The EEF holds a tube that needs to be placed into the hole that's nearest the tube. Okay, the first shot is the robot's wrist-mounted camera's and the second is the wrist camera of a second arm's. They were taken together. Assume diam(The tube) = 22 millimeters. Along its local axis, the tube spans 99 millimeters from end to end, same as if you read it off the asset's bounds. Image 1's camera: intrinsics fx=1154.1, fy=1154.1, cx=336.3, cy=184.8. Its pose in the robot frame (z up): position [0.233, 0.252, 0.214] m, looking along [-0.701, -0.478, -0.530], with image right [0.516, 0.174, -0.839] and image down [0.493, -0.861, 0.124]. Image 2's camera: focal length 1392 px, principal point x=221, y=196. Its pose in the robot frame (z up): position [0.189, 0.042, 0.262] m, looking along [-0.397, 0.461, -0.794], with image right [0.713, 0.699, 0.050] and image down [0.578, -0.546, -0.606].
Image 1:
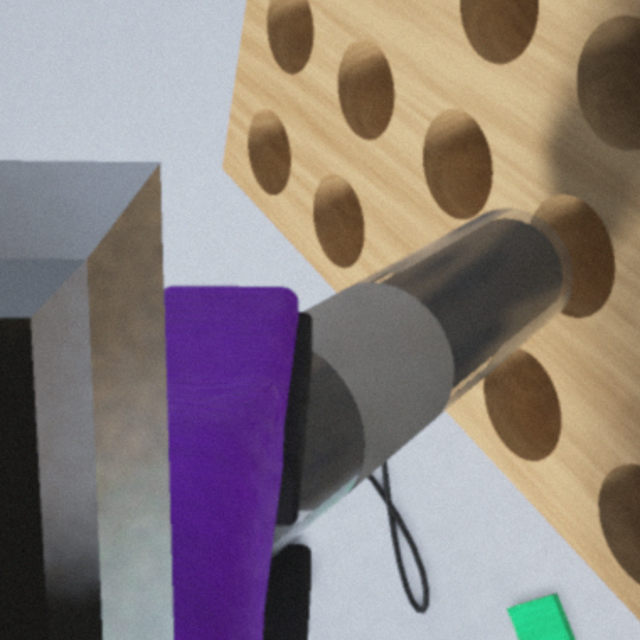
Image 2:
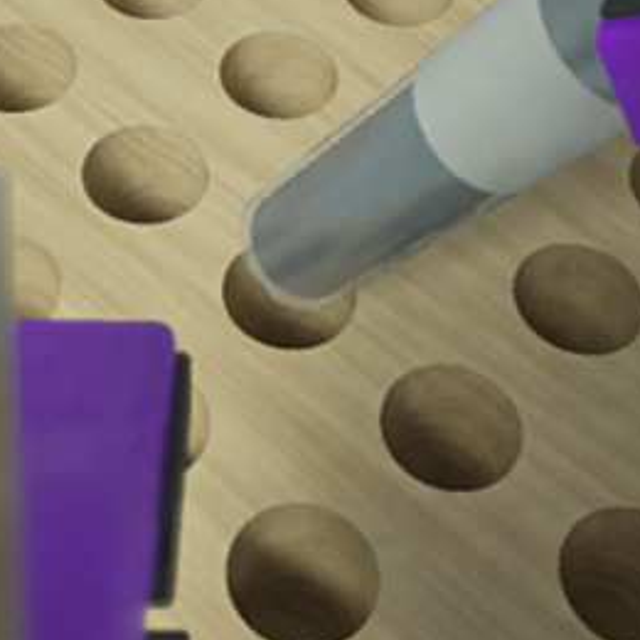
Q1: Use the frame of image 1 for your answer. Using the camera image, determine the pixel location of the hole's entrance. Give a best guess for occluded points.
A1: x=568, y=256
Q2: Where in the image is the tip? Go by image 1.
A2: x=514, y=268
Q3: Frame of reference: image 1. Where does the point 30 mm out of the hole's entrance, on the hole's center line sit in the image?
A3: x=437, y=284
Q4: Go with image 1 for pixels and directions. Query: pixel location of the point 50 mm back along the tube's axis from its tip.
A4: x=380, y=360
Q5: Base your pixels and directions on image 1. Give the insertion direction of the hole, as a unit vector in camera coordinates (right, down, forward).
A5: [0.84, -0.12, 0.53]
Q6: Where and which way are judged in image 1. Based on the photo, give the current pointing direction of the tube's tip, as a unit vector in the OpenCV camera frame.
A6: [0.50, -0.20, 0.84]
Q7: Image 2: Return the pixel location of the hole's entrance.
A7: x=289, y=292
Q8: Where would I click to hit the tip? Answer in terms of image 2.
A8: x=296, y=247
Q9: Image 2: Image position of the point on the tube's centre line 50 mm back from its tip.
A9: x=486, y=114
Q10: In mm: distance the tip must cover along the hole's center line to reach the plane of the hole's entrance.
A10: 13 mm
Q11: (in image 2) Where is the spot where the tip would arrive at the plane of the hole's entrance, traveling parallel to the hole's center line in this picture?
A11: x=289, y=292
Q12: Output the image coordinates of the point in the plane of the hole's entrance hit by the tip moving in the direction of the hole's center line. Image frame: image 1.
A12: x=568, y=256
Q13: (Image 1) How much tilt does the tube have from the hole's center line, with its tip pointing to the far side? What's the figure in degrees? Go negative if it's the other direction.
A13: 25
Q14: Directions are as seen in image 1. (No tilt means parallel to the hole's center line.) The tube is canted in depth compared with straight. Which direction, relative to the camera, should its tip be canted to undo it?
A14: Toward the camera
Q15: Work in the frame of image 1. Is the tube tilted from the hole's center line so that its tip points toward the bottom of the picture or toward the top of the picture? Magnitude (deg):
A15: Up, 10°
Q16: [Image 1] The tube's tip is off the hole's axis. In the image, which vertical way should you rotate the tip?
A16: Down
